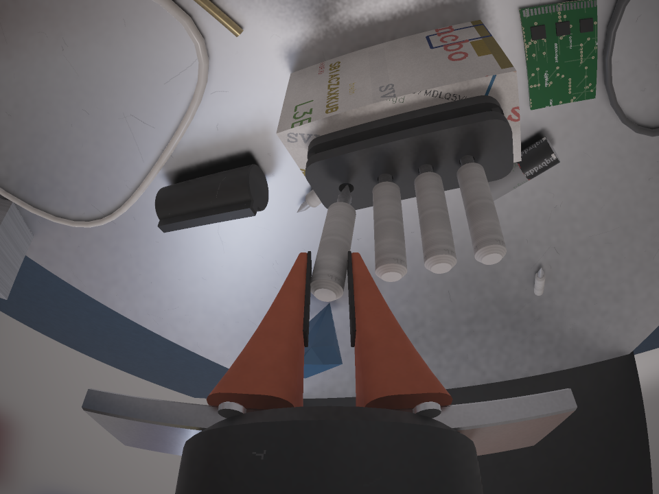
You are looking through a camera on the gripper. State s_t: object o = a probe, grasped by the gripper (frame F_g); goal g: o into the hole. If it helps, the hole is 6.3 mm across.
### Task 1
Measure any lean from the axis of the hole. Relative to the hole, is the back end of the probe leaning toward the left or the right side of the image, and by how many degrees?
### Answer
Toward the left side, 6 degrees
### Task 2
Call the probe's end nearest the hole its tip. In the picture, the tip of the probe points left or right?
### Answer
right
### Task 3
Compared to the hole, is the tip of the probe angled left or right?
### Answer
Right.
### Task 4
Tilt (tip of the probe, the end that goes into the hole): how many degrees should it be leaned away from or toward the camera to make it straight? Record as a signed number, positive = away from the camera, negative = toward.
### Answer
-10°
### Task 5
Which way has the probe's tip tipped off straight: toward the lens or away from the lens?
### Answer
Away from the lens, by 10°.
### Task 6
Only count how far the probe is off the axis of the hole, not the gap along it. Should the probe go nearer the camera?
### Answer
No
